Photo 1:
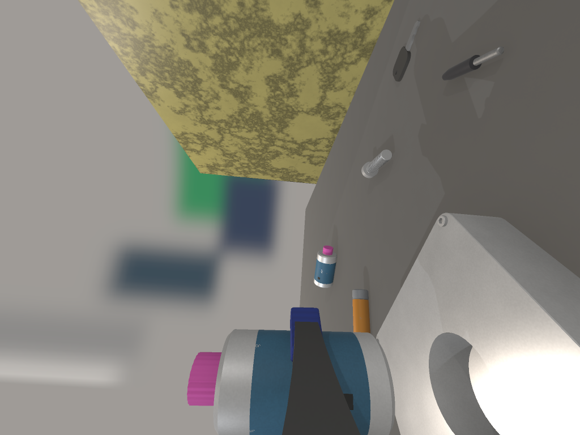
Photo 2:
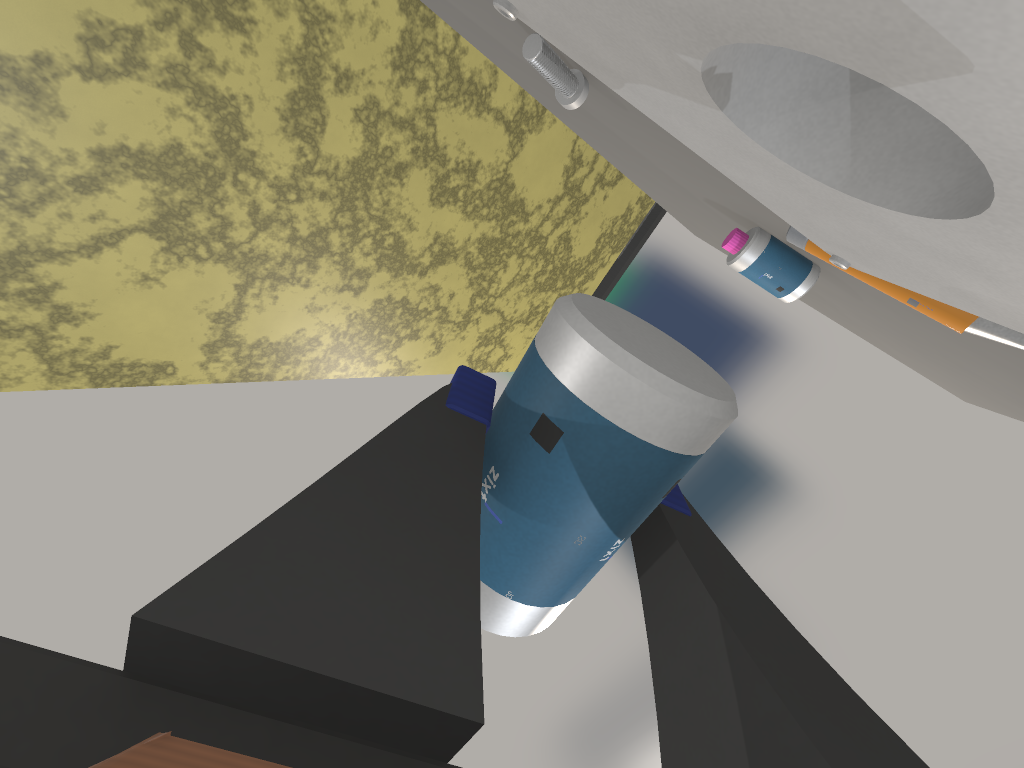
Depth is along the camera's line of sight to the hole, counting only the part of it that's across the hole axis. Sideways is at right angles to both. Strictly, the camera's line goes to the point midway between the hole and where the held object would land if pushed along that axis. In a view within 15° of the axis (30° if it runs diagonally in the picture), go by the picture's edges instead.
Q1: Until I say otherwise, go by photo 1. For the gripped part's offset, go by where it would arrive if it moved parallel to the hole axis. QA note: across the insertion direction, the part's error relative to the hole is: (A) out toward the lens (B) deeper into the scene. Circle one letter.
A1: A
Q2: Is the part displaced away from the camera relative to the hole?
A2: No
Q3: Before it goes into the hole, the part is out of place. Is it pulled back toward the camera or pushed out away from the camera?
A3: Pulled back
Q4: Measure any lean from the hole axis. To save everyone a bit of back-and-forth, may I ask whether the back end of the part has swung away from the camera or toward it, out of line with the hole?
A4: Away
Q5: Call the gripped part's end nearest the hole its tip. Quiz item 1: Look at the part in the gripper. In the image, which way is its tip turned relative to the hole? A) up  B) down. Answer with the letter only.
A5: A
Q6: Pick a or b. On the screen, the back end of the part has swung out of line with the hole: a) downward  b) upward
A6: a
